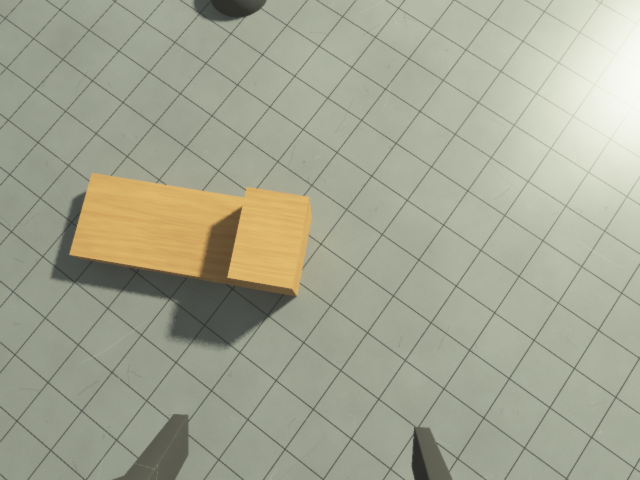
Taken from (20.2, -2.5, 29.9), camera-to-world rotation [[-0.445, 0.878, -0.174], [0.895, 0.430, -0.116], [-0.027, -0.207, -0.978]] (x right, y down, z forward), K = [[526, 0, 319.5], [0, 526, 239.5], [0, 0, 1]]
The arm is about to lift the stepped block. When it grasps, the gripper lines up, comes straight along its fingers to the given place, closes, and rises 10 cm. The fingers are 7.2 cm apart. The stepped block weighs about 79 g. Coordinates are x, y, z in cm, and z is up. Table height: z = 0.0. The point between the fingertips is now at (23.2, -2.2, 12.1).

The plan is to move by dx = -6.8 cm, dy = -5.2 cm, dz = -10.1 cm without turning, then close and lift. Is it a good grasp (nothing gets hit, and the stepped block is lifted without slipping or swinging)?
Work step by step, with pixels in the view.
Open fingertips: (218, 243) and (350, 248)
Their height above the table: 2.0 cm
Way in: clear.
The fingers overlap it by 2.2 cm from their tips.
Width at the pads: 3.4 cm
Once gripped, the pads press on it head-on.
Weight: about 79 g
Center of mass: (213, 236)
The pads can hold that.
Answer: Yes

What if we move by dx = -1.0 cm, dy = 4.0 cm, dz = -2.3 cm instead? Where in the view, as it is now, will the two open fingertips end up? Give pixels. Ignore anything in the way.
(316, 451) and (519, 462)
